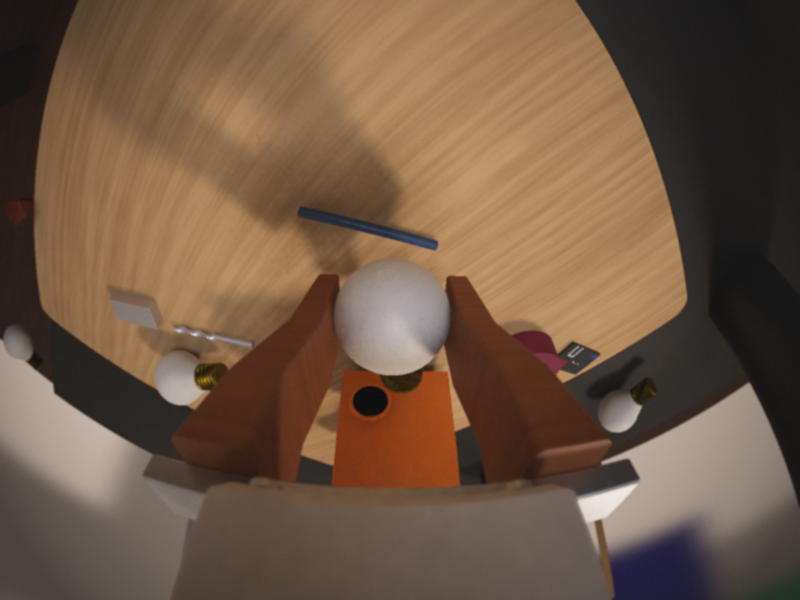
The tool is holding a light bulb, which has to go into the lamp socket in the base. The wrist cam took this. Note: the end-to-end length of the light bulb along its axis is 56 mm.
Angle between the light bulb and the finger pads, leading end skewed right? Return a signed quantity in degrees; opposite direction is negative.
6
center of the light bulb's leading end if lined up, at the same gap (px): (366, 358)
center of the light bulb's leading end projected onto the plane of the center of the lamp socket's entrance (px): (399, 416)
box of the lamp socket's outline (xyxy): [352, 385, 388, 416]
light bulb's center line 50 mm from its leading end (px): (388, 289)
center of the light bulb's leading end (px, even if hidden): (401, 375)
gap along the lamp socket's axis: 36.2 mm
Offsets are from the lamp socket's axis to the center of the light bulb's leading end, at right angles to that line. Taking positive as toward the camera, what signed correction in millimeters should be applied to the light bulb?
-9.0 mm
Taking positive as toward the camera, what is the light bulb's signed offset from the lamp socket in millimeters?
+9.0 mm
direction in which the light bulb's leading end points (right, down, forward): [0.08, 0.66, 0.75]
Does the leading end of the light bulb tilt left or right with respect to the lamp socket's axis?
right
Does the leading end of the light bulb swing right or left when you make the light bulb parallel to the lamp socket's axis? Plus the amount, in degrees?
left, 6 degrees
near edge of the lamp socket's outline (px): (370, 416)
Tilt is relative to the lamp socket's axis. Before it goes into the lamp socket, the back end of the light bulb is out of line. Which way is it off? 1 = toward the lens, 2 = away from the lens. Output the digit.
1
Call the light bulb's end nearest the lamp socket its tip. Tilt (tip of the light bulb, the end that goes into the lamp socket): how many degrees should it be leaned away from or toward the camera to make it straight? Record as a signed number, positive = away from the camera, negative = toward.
-5°
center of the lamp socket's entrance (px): (370, 400)
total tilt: 8 degrees
